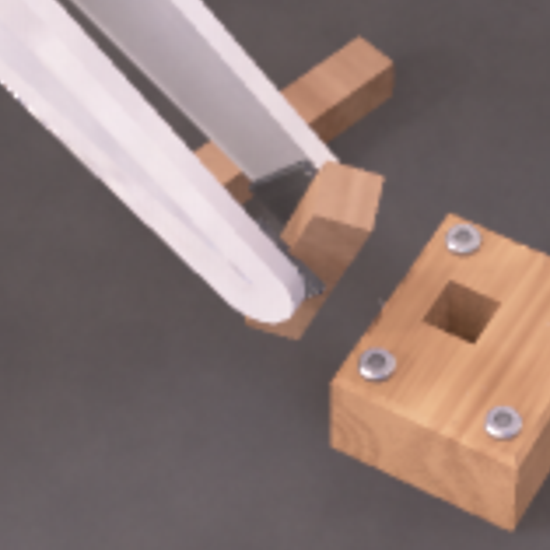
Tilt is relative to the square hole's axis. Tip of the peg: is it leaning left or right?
Left.
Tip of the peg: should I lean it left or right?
Right.
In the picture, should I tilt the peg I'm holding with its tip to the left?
No
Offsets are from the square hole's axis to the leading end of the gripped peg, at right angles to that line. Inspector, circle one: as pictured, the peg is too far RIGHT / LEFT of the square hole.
Left
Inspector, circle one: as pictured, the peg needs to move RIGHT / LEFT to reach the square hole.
Right
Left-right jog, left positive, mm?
-30.5 mm
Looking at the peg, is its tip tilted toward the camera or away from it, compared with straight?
away
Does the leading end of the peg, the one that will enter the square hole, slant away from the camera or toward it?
away
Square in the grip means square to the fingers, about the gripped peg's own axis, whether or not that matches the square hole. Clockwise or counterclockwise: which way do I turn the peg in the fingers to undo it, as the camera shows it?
clockwise
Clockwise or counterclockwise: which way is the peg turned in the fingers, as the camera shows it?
counterclockwise
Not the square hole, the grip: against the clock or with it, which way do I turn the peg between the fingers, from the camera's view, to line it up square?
with
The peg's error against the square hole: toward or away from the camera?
Toward
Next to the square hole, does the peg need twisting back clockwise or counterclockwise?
clockwise
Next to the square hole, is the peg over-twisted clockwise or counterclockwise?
counterclockwise
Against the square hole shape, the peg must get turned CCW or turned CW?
CW
